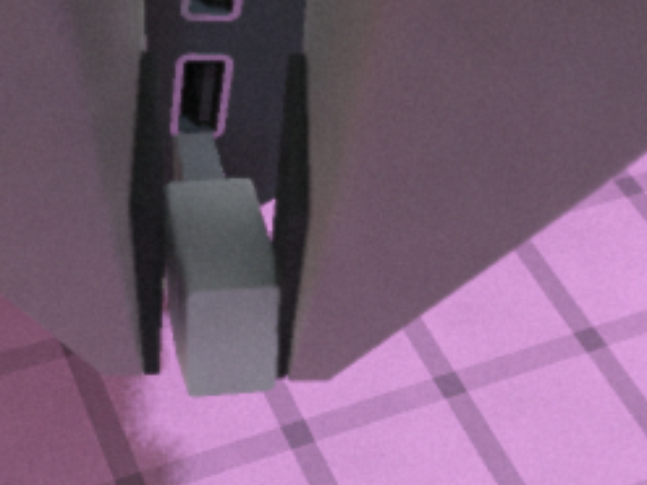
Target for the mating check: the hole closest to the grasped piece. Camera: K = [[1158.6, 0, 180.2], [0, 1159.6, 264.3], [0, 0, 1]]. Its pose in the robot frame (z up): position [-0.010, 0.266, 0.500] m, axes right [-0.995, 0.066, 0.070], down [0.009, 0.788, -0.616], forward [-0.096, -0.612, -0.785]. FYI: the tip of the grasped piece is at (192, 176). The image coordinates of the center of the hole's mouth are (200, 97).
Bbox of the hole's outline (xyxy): [177, 59, 226, 132]
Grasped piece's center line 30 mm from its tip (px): (231, 337)
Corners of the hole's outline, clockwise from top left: (184, 59), (226, 60), (216, 132), (177, 132)
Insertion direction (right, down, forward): [-0.07, -0.79, 0.61]
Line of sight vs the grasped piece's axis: 33°
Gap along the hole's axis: 14.4 mm
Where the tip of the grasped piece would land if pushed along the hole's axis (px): (184, 91)
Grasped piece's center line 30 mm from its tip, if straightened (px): (213, 391)

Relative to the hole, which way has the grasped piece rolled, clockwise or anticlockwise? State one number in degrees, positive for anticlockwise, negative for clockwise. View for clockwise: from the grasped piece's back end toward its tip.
3

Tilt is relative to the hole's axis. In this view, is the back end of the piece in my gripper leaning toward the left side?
No

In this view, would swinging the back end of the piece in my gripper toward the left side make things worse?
No

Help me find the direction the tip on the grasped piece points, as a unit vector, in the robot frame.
[0.04, -0.96, -0.27]

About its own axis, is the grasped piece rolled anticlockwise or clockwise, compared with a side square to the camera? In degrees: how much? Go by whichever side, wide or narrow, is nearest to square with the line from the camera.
Clockwise, 12°

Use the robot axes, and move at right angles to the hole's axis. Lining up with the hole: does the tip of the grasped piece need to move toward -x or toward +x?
-x

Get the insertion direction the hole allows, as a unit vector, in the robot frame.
[0.00, -1.00, 0.00]

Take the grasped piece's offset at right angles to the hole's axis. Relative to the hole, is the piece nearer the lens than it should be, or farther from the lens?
Nearer

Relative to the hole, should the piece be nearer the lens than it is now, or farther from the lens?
Farther

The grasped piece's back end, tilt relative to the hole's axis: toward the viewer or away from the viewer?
Toward

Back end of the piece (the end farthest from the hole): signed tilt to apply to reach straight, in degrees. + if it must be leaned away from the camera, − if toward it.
15°
